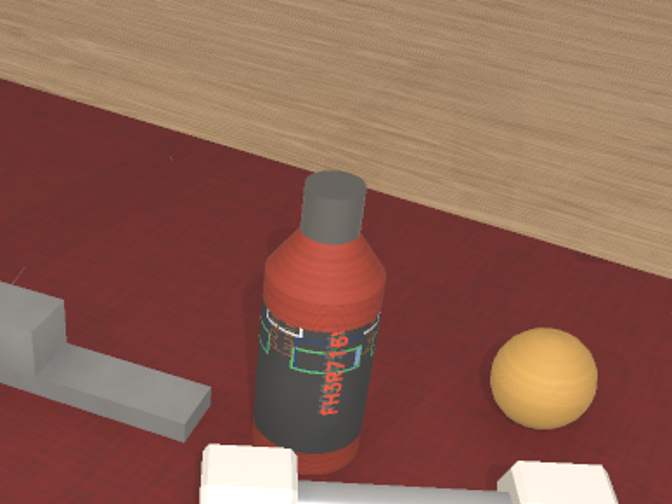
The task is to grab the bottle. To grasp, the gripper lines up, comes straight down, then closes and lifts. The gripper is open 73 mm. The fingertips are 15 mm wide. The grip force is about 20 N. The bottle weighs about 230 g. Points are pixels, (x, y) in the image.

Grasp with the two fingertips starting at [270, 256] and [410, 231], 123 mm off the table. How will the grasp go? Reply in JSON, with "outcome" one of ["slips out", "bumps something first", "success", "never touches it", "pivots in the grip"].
{"outcome": "success"}
